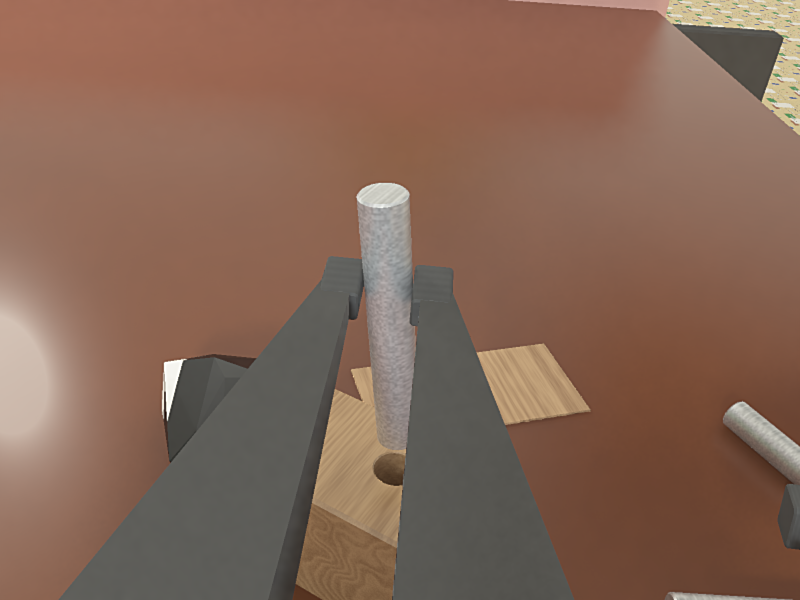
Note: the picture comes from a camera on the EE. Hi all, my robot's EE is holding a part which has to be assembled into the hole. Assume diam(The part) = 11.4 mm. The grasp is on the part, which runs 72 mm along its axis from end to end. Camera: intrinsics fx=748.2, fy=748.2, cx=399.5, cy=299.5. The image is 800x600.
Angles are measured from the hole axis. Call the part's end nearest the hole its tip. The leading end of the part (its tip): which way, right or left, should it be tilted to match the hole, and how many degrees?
Left, 6°

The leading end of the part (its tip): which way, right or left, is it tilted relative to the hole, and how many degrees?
Right, 6°

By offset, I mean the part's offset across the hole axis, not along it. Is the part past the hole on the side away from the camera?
Yes

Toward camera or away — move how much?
1.2 mm toward the camera.
